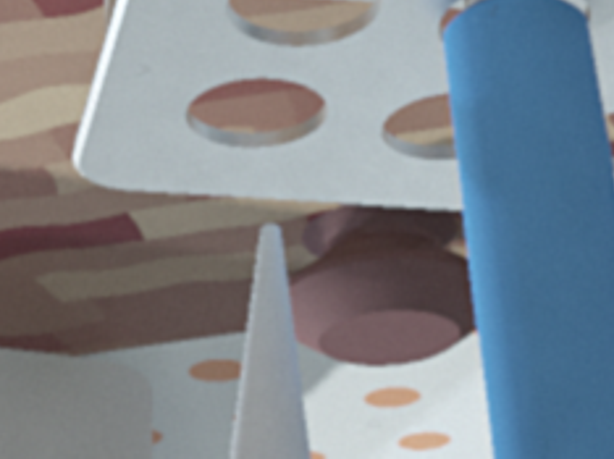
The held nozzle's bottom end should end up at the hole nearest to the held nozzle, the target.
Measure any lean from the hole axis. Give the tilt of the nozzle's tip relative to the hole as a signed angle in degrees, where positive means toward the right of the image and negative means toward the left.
+2°
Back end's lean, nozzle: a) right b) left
b
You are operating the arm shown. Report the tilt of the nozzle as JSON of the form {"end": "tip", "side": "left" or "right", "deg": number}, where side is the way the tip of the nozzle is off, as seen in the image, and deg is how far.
{"end": "tip", "side": "right", "deg": 2}
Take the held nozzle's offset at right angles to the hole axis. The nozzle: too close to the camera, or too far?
Too close
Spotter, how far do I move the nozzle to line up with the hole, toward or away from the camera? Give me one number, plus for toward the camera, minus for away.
-3.1 mm
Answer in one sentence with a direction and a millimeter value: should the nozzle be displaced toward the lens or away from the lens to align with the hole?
It should be displaced 3.1 mm away from the lens.
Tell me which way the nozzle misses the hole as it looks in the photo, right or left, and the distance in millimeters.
Right, 0.7 millimeters
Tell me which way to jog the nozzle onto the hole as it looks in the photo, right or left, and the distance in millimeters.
Left, 0.7 millimeters
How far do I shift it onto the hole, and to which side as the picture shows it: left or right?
0.7 mm to the left
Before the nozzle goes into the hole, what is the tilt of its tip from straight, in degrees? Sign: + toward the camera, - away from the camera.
-29°
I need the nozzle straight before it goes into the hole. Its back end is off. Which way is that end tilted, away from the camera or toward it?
Toward the camera.
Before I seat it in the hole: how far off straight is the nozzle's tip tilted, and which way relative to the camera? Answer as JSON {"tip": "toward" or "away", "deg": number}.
{"tip": "away", "deg": 29}
